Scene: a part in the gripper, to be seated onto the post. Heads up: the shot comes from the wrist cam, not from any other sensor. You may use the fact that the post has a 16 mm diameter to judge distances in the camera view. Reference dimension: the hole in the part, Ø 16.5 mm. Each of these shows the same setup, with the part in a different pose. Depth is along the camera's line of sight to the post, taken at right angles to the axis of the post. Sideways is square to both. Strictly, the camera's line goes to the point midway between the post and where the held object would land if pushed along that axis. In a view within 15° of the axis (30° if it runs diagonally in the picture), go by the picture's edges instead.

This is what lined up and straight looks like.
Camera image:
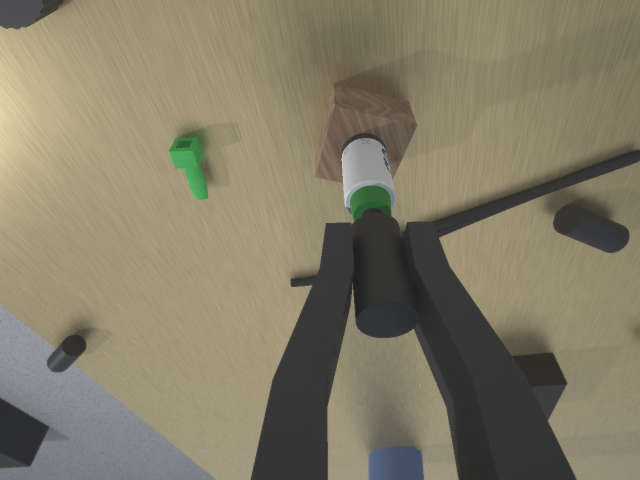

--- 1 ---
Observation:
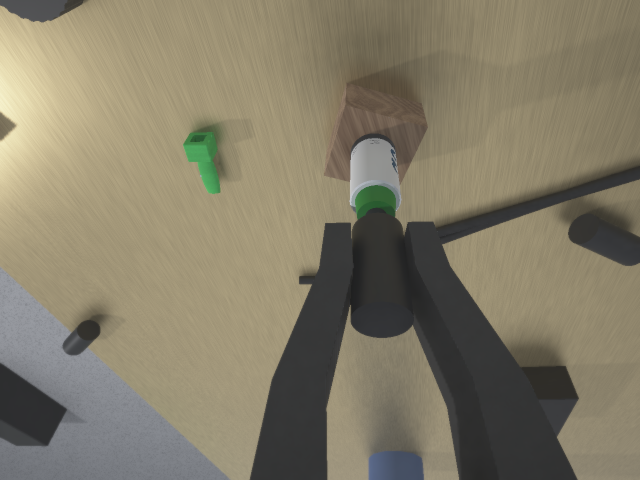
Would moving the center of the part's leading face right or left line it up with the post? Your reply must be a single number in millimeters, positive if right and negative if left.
-0.1

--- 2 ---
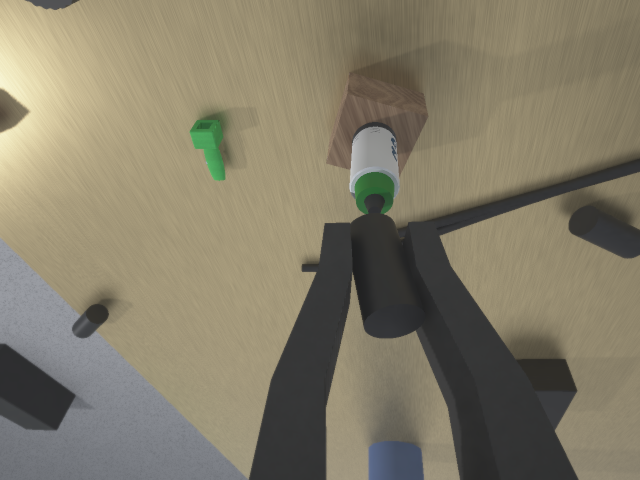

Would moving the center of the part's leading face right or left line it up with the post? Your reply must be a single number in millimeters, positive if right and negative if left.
1.5

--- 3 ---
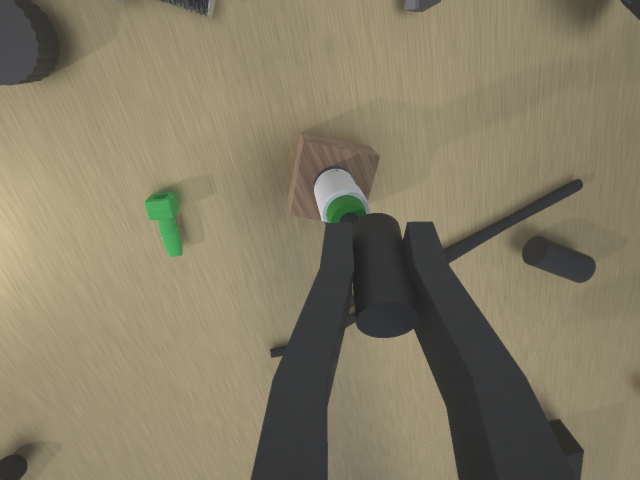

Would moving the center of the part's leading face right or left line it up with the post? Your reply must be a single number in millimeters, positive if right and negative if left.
-6.7

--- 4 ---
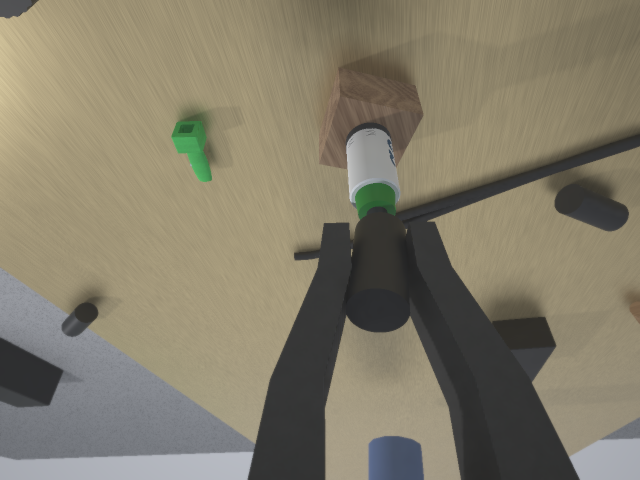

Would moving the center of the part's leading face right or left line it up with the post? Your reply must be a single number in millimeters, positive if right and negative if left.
-0.3
